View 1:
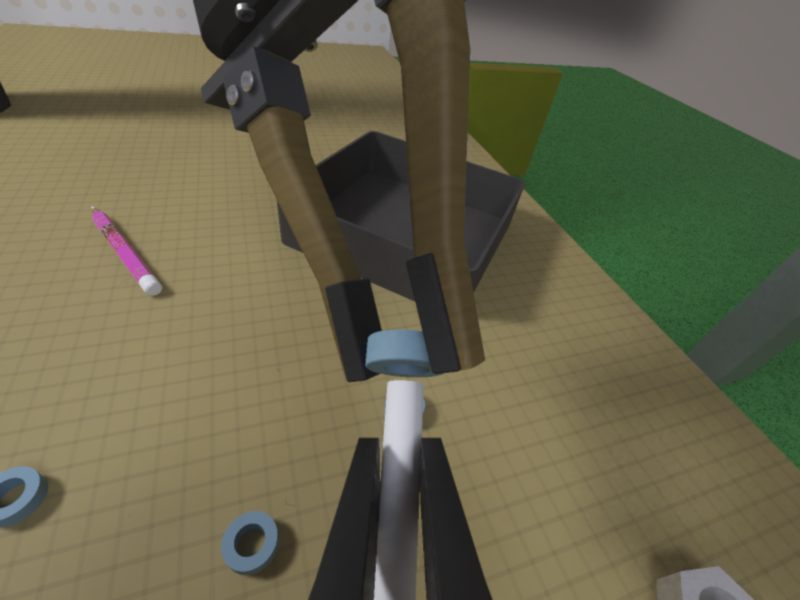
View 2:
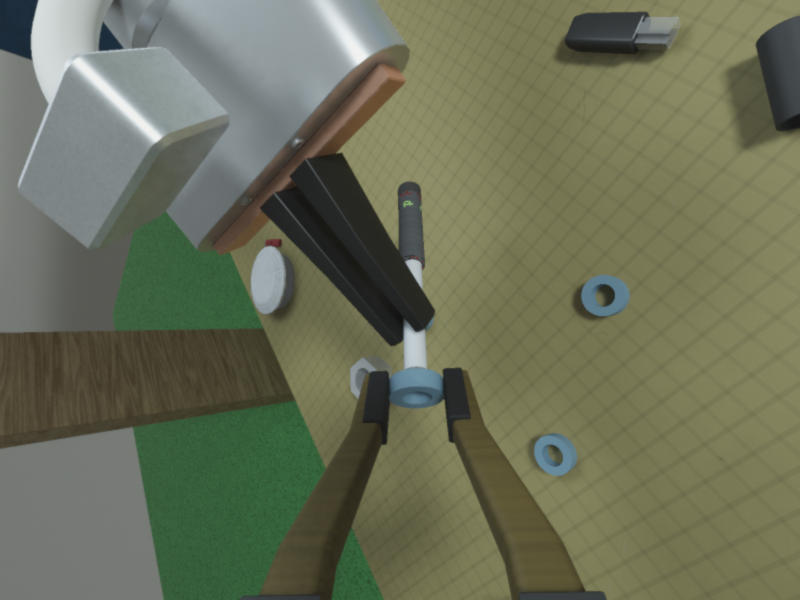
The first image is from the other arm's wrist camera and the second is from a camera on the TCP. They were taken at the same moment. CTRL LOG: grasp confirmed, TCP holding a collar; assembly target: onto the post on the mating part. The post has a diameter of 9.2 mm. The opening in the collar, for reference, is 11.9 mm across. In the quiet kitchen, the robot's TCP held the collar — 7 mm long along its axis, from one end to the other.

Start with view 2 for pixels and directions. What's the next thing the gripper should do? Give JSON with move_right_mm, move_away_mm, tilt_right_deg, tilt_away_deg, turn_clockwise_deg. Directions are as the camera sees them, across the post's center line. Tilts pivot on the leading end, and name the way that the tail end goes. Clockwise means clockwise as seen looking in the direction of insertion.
{"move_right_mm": 0.0, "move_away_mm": 0.0, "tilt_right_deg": 0, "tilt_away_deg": 0, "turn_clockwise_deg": 0}
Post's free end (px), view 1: (405, 384)
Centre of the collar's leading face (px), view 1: (406, 369)
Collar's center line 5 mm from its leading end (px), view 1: (407, 350)
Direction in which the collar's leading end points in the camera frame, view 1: [-0.06, 0.93, -0.38]
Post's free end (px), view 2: (415, 371)
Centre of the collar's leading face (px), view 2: (416, 380)
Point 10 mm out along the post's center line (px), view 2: (416, 395)
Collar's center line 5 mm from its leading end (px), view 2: (416, 392)
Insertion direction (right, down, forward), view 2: [-0.01, -0.80, 0.60]
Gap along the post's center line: 3.7 mm
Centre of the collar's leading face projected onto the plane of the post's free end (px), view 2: (415, 371)
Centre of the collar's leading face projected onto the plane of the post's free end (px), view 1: (405, 384)
